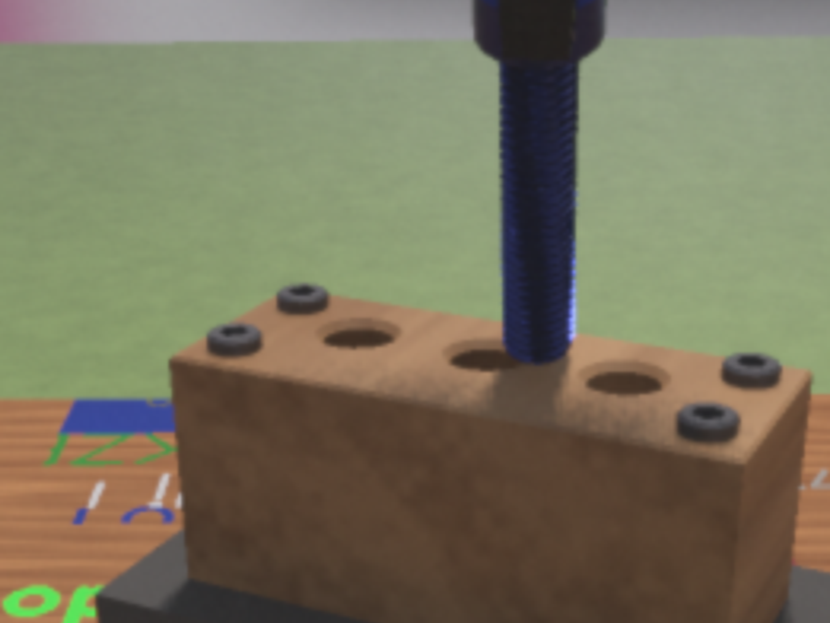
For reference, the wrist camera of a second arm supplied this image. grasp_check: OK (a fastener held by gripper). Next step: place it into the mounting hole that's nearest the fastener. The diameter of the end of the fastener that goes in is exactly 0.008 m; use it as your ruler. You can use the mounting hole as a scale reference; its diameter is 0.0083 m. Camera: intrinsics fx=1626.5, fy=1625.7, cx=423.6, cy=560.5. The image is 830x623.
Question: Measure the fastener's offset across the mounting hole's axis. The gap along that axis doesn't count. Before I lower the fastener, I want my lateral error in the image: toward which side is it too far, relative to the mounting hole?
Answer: The right.

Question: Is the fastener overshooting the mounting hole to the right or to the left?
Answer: right

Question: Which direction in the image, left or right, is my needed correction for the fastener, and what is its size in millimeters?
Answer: Left, 6 mm

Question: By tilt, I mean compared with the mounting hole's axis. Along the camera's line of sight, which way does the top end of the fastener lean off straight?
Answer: Toward the camera
